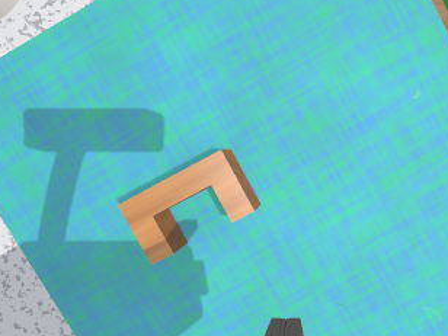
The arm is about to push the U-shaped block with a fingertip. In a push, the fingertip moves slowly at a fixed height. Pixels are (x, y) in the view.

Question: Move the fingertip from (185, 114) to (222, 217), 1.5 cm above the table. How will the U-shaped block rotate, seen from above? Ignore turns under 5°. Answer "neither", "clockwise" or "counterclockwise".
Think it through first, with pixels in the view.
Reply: In the view, it goes mostly down.
The center of mass is at (189, 198).
The push's line passes right of the center of mass.
Pushing down, right of the center of mass, turns it clockwise.
Answer: clockwise
